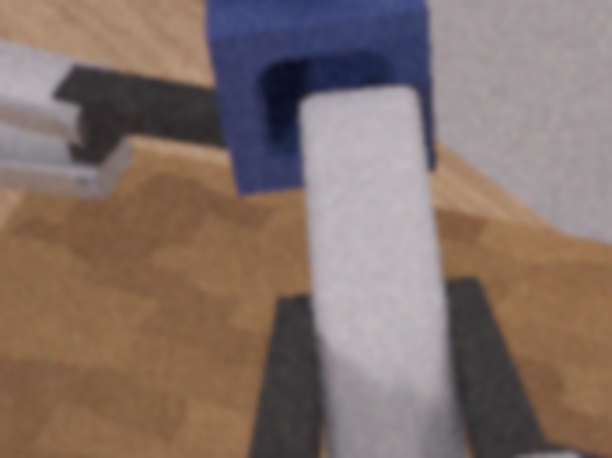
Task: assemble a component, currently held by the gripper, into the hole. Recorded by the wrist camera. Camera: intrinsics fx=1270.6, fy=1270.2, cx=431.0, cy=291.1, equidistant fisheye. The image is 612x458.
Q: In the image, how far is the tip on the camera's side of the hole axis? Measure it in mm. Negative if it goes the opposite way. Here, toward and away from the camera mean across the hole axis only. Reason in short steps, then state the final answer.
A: Tip at [361, 125], hole at [327, 108]
Gap along the axis ≈ 3.3 mm
Pushed straight in, it lands at [358, 110]
Its miss has a component of 6.3 px farther from the camera
Scale that way ≈ 5.15 px/mm
Offset = 6.3 / 5.15 = 1.2 mm
Answer: -1.2

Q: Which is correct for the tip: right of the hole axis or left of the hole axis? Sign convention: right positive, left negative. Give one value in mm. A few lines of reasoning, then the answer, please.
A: Tip at [361, 125], hole at [327, 108]
Gap along the axis ≈ 3.3 mm
Pushed straight in, it lands at [358, 110]
Its miss has a component of 30.7 px right
Scale that way ≈ 6.83 px/mm
Offset = 30.7 / 6.83 = 4.5 mm
Answer: 4.5

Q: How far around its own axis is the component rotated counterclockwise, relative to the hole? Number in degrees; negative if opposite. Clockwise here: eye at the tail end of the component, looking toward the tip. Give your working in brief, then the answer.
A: Across its tip, its midline runs from [309, 130] to [412, 120]
Matched to the hole, that would run from [309, 130] to [412, 120]
So it's rolled about 0°
Answer: 0

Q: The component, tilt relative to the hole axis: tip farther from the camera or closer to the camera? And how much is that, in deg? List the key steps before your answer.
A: If it were straight, the component would be seen about 42° from end-on
It's seen about 49° from end-on
Its tail end leans 49 - 42 = 7° farther from the camera, so its tip points closer to the camera
Answer: Closer, 7 deg

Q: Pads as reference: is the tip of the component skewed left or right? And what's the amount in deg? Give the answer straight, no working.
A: 0 deg

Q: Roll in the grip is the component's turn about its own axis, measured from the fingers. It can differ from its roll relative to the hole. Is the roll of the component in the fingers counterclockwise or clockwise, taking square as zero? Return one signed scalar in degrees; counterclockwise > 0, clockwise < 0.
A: 0

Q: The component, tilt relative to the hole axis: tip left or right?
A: Right

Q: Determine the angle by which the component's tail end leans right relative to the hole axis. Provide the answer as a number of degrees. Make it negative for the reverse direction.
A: -2
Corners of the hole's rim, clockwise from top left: [257, 68], [385, 52], [393, 146], [273, 161]
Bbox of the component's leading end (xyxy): [304, 85, 414, 163]
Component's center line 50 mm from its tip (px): [393, 433]
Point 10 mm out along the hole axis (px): [333, 154]
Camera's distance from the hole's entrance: 18.6 cm
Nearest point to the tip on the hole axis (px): [329, 123]
